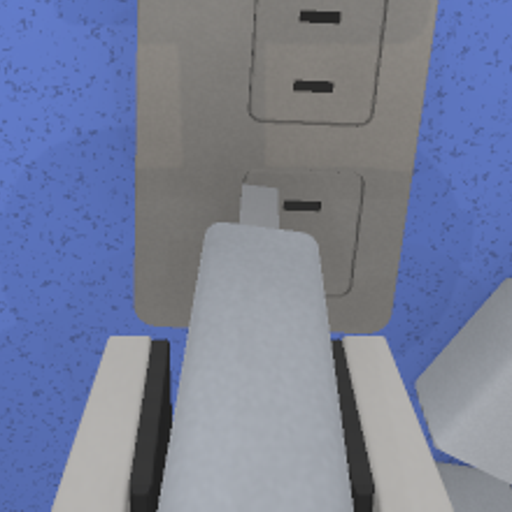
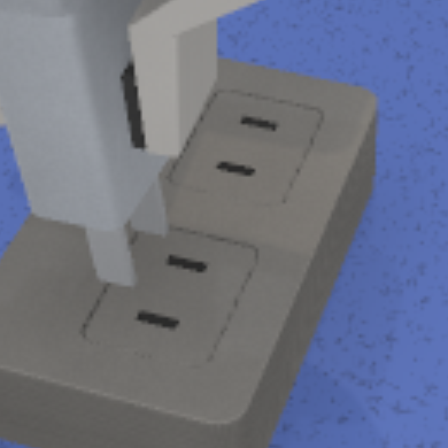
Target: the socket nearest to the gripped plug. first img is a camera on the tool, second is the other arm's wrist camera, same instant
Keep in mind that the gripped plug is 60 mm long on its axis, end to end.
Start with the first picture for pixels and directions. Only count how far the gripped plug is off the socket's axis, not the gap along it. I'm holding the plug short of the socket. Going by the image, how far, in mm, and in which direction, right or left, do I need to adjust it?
7.4 mm, right
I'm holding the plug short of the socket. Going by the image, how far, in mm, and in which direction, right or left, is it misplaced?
7.4 mm, left
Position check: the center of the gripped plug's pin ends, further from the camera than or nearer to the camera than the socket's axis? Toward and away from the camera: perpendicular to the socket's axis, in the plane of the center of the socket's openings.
nearer
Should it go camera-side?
No.
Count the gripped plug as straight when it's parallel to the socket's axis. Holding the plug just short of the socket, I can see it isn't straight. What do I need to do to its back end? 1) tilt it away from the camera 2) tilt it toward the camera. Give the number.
1
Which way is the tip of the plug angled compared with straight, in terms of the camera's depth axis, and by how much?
Away from the camera, 3.9°
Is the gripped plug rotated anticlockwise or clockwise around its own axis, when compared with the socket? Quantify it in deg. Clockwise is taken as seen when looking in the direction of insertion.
clockwise, 2.0°
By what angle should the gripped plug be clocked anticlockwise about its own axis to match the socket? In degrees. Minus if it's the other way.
2.0
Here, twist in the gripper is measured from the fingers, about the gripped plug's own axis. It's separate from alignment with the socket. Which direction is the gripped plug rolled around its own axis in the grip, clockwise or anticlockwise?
clockwise
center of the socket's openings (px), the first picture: (299, 235)
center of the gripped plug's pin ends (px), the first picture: (256, 220)
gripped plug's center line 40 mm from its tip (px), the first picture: (247, 483)
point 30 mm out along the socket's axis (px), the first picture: (332, 413)
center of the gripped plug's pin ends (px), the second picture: (134, 256)
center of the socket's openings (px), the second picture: (172, 291)
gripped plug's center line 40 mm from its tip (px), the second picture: (89, 58)
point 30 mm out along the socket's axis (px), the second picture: (154, 160)
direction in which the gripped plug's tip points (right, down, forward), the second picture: [0.05, 0.72, 0.69]
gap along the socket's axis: 1.5 mm
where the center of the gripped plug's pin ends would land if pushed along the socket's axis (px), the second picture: (135, 262)
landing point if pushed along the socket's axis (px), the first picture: (255, 214)
